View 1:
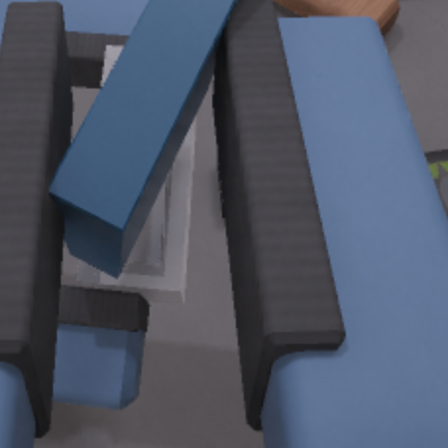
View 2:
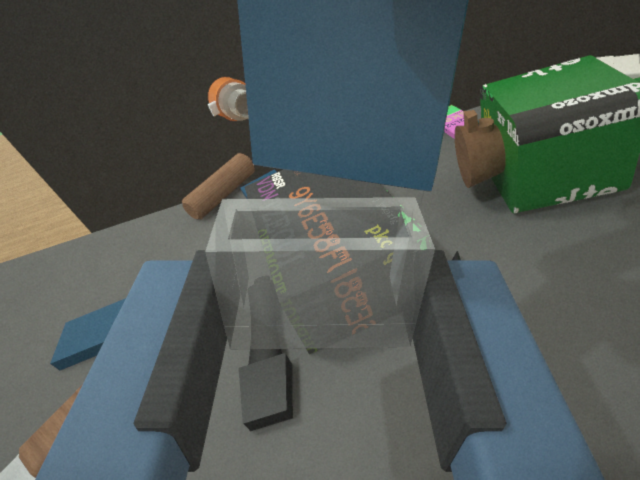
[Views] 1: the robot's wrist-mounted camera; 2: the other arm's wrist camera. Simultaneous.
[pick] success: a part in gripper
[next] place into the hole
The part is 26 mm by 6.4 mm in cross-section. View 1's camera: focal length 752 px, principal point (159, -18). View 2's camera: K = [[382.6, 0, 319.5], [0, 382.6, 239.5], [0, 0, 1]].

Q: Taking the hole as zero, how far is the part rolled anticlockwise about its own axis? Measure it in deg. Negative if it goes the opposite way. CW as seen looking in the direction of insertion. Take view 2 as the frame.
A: -21
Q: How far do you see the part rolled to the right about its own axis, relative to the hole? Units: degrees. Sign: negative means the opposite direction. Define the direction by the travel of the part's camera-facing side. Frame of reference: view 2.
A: -21
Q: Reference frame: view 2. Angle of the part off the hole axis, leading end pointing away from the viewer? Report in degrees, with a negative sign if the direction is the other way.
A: -6
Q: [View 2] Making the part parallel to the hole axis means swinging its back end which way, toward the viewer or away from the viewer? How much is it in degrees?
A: 6 degrees toward
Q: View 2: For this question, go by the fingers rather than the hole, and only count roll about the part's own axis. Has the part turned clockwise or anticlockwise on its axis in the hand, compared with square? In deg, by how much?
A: 27 degrees clockwise
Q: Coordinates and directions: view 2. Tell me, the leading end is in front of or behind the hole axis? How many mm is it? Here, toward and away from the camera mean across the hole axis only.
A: 1.3 mm behind
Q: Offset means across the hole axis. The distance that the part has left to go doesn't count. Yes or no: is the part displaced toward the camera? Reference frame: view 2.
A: No
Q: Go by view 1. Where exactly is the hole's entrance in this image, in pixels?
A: (140, 158)
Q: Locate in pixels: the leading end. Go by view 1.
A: (142, 169)
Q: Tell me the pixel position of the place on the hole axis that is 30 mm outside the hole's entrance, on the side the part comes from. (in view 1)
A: (120, 87)
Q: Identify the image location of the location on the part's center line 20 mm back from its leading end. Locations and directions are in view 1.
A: (149, 127)
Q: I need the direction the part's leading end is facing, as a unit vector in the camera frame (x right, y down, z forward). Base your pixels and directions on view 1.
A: [-0.06, 0.44, 0.90]
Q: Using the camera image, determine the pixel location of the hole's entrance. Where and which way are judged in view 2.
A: (319, 222)
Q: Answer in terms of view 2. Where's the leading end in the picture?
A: (342, 169)
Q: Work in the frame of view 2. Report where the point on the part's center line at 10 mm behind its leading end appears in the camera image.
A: (345, 98)
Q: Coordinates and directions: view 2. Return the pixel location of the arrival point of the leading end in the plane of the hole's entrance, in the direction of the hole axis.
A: (340, 217)
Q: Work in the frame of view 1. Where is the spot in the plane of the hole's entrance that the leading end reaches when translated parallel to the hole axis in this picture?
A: (146, 184)
